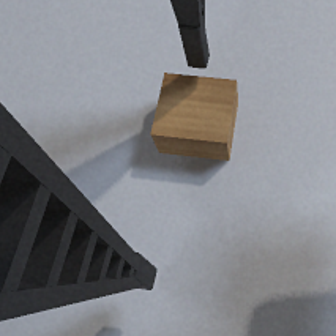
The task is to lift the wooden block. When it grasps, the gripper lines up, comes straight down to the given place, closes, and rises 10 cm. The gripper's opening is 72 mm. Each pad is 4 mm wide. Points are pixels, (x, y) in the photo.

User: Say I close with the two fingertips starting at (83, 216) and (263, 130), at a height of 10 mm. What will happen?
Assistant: A finger catches its edge, and pushes it aside.
